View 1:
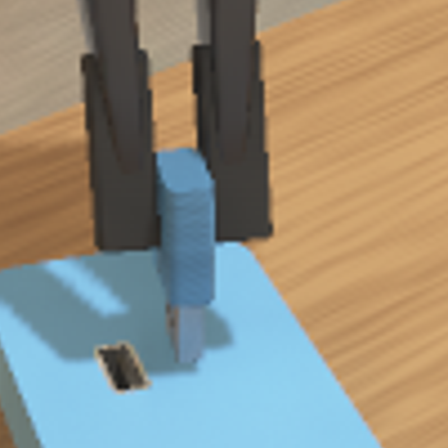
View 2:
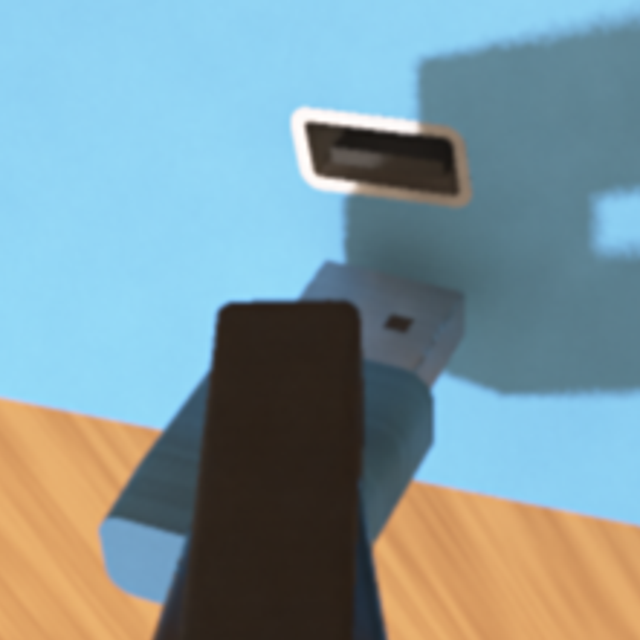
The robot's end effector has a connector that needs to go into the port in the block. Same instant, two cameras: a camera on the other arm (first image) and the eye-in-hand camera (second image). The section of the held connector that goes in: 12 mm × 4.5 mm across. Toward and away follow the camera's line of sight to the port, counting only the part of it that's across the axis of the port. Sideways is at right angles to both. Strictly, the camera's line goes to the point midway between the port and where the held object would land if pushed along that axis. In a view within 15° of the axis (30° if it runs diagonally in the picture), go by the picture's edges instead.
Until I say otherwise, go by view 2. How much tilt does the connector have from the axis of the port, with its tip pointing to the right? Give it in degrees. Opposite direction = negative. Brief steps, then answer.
Tip at [395, 296]
10 mm back along its center line: [345, 372]
If it were straight, that would be at [340, 371]
The difference has a component of 4.3 px to the right
At about 13.24 px/mm, that's 4.3 / 13.24 = 0.3 mm
Its rear end leans asin(0.3 / 10) = 2° that way, so its tip points to the left
So: -2

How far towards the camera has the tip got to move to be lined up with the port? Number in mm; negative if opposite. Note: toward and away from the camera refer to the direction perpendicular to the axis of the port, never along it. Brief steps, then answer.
View 2: tip at [395, 296], port at [381, 157]
View 1: tip at [185, 344], port at [121, 367]
Let g be the gap along the axis, d the offset away from view 2's camera, and s the offset to the right in view 2
s ≈ 7.4 mm
In view 2 it looks 7.7 mm out along the axis: 0.67 g + 0.74 d - 0.03 s = 7.7
In view 1 it looks 3.8 mm out along the axis: 0.82 g - 0.23 d + 0.52 s = 3.8
Solving: g = 2.3 mm, d = 8.6 mm
So: 8.6

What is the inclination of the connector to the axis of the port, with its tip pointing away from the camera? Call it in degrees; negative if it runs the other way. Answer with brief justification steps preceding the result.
Tip at [395, 296]
10 mm back along its center line: [345, 372]
If it were straight, that would be at [340, 371]
The difference has a component of 2.3 px nearer to the camera
At about 8.87 px/mm, that's 2.3 / 8.87 = 0.3 mm
Its rear end leans asin(0.3 / 10) = 2° that way, so its tip points further from the camera
So: 2

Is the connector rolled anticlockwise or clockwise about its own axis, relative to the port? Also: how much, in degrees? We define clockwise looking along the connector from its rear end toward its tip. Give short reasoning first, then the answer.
Across its tip, its midline runs from [326, 279] to [466, 313]
Matched to the port, that would run from [327, 287] to [465, 305]
So it's rolled about 7° clockwise
So: clockwise, 7 deg
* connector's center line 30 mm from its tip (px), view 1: [183, 187]
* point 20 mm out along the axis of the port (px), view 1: [120, 267]
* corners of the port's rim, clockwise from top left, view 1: [97, 350], [126, 345], [147, 385], [117, 391]
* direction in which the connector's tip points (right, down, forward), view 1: [0.06, 0.86, 0.51]
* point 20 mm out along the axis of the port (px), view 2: [258, 308]
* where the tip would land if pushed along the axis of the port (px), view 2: [407, 280]
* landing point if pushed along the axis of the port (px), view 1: [185, 355]

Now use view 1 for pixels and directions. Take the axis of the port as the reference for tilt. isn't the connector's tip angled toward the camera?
yes

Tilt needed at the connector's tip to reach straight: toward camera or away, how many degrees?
Away, 2°

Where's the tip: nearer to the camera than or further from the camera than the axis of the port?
further
